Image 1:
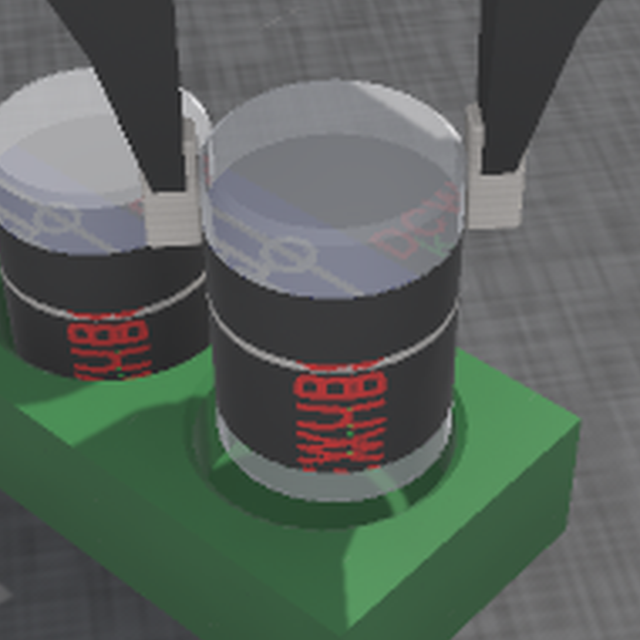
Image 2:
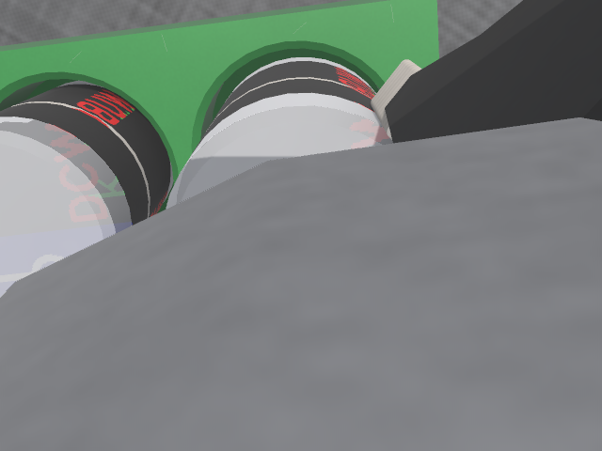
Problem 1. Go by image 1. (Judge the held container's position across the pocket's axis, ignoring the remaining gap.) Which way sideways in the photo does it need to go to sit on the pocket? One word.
left

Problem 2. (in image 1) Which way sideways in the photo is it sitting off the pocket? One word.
right
